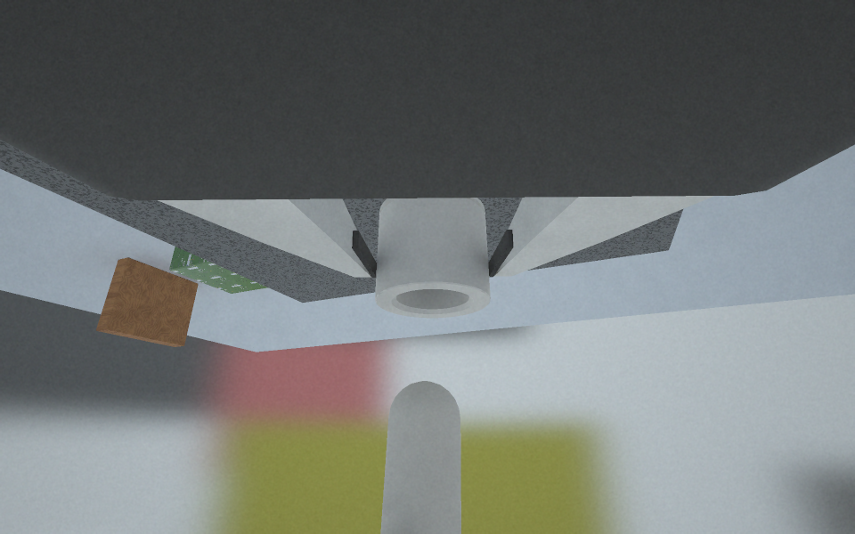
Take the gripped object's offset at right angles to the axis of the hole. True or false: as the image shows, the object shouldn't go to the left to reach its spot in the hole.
True
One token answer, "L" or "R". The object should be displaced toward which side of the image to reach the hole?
R
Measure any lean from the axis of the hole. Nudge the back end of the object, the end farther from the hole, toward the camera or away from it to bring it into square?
Away from it
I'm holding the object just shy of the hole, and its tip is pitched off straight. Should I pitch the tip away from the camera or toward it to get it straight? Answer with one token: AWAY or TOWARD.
TOWARD
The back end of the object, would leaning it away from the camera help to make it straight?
Yes
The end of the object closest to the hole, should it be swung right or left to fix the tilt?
It should be swung left.
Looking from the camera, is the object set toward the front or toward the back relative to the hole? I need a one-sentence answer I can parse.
It is set toward the back.
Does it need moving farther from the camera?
No.
